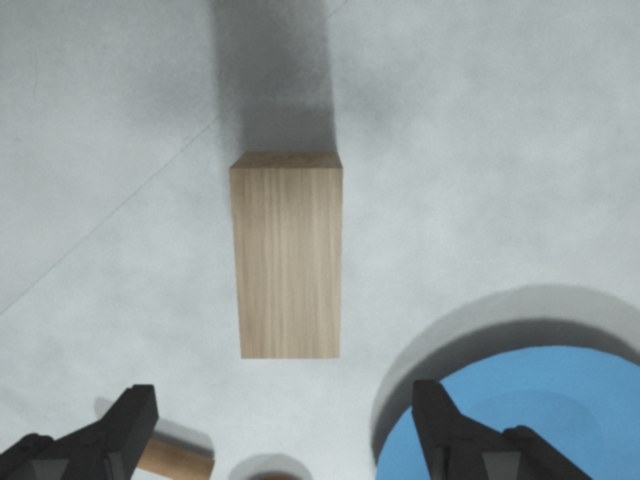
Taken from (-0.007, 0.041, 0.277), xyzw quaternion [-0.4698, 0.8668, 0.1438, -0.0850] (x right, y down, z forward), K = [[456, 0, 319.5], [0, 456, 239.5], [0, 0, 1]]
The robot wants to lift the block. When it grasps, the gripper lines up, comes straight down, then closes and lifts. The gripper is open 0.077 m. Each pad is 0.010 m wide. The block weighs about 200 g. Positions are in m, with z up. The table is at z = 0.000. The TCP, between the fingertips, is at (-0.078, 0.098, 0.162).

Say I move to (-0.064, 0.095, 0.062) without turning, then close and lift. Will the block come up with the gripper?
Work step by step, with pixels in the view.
Open fingertips: (209, 245) and (362, 243)
Their height above the table: 0.062 m
Way in: clear.
Between the pads: nothing. They close 0.004 m short of it.
Answer: No.

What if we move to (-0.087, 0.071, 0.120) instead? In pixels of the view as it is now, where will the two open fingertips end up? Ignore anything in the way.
(262, 311) and (462, 309)

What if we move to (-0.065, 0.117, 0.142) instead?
(110, 360) and (334, 357)

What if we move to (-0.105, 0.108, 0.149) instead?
(196, 441) and (416, 437)

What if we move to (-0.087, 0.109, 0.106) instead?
(192, 340) and (372, 337)

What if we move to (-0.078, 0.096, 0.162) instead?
(162, 398) and (417, 394)

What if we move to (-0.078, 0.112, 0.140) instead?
(148, 376) and (365, 372)
